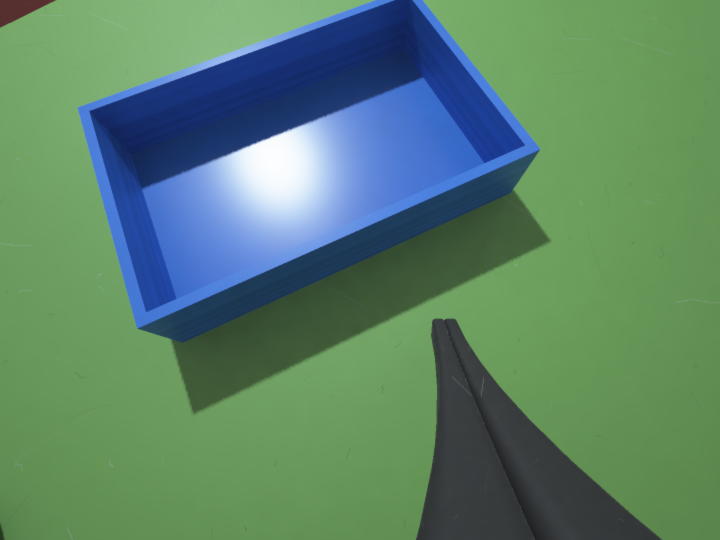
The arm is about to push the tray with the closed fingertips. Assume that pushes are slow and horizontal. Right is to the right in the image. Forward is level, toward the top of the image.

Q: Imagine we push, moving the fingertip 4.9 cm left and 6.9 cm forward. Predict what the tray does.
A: It slides along with almost no turn.

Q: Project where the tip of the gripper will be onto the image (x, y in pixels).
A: (317, 170)

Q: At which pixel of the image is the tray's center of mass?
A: (307, 160)
